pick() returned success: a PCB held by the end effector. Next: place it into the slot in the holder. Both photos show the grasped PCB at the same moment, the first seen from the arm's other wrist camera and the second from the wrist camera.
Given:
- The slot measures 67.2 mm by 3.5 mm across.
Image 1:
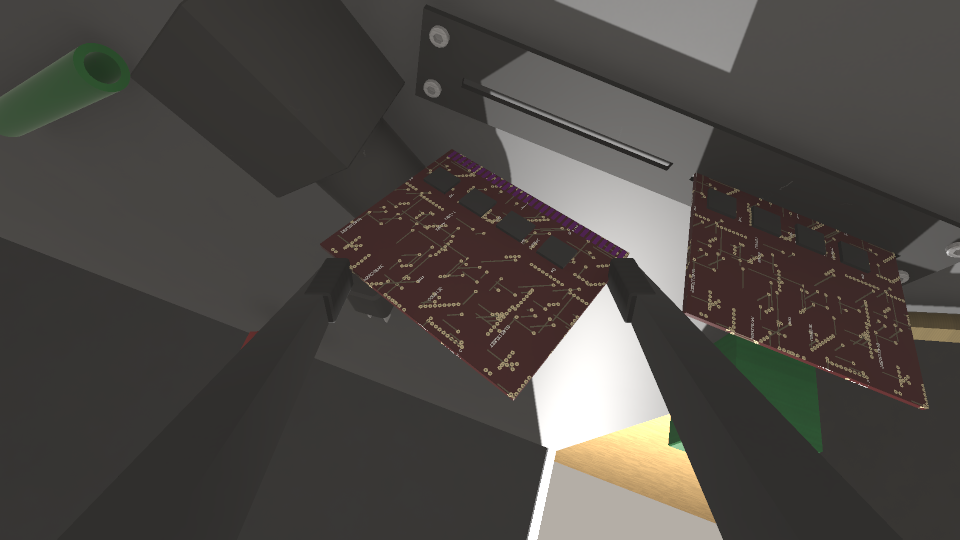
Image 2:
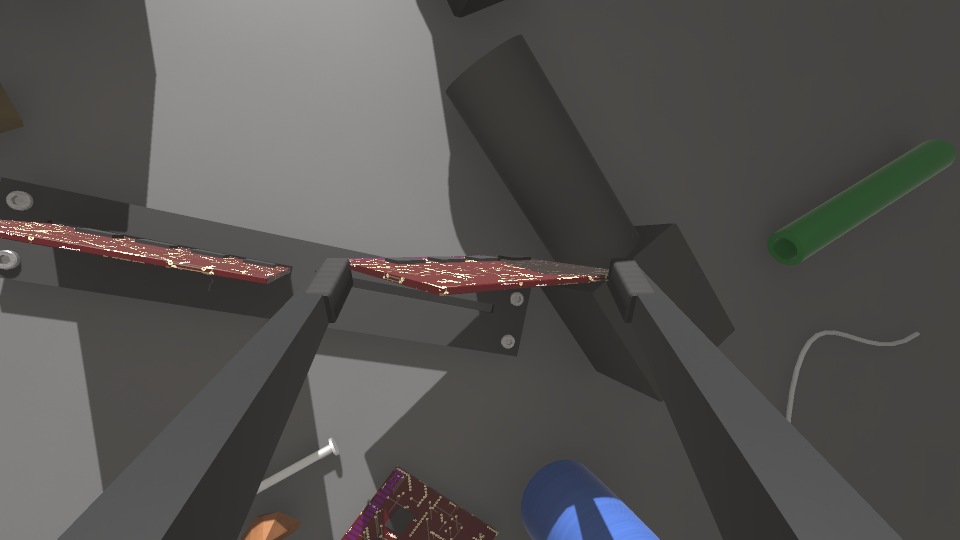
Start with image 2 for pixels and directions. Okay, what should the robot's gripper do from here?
Swing the PCB's back end 21.4° left and 4.6° up in the image, pivoting on its leading end. Turn it 11.8° clockwise, as seen from its back end. Move the PCB 4.0 mm left and 13.1 mm down in the image. Then push it straight in.
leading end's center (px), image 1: (533, 198)
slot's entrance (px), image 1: (566, 125)
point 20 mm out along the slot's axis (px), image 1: (551, 171)
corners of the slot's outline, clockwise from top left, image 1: (463, 77), (673, 163), (666, 170), (461, 87)
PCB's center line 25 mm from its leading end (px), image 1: (481, 246)
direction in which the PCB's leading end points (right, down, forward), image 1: [0.63, -0.61, 0.48]
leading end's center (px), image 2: (430, 259)
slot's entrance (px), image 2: (409, 293)
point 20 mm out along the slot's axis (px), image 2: (419, 299)
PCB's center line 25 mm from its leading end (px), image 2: (478, 267)
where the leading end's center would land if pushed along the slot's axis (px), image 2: (420, 257)
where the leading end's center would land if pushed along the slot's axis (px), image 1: (547, 155)
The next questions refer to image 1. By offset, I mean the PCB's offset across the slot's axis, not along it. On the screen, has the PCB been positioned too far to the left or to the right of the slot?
It has been positioned too far to the left.
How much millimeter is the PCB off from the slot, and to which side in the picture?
2.6 mm to the left
